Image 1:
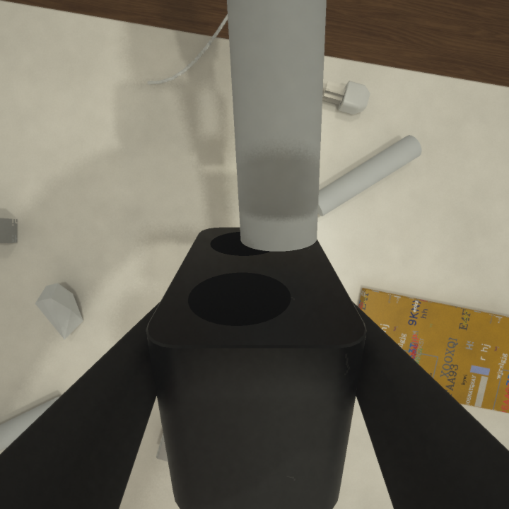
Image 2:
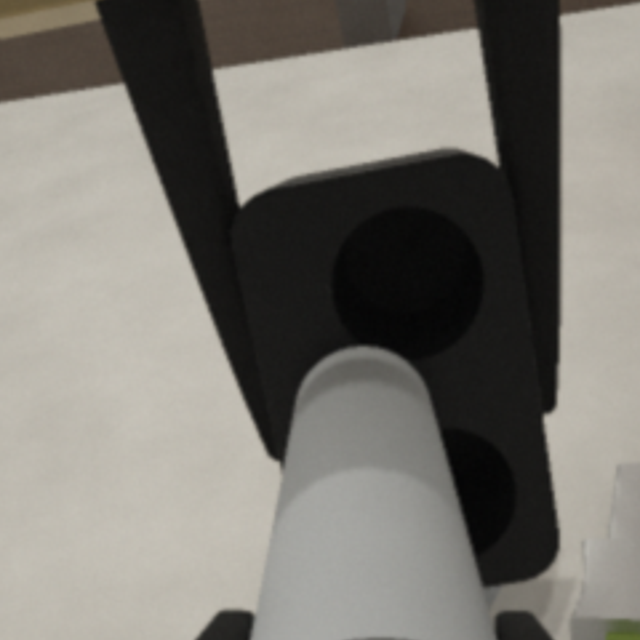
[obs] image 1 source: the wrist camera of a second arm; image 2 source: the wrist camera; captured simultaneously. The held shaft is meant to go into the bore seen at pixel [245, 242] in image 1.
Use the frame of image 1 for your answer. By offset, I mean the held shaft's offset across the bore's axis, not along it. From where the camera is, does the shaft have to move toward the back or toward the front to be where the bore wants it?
back

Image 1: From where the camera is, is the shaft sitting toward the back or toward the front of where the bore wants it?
front

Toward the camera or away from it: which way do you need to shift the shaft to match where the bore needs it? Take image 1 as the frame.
Away

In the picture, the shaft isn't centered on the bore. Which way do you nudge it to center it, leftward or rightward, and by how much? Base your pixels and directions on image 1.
Leftward, 9 mm

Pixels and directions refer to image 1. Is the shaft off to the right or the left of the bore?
It's off to the right.

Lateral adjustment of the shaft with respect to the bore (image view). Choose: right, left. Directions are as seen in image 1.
Left

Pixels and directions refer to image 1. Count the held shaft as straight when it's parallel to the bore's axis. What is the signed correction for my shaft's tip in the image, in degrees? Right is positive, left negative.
-2°

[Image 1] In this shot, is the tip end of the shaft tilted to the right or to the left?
It's tilted to the right.

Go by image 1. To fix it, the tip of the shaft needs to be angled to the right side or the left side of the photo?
It needs to be angled to the left side.
